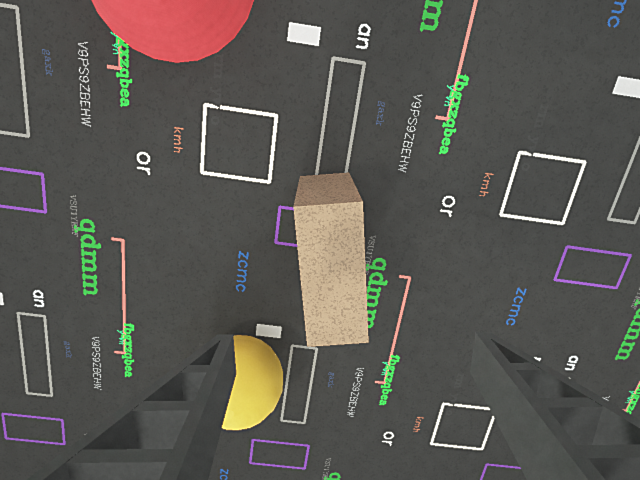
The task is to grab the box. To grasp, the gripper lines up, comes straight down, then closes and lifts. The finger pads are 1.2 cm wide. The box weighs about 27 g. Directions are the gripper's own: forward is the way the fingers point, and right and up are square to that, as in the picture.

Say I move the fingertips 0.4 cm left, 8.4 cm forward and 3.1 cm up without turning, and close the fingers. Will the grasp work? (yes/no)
yes

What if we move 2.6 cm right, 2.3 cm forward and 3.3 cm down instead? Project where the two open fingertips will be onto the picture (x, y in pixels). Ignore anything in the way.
(328, 394) and (509, 392)

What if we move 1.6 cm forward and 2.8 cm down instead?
(250, 397) and (443, 395)
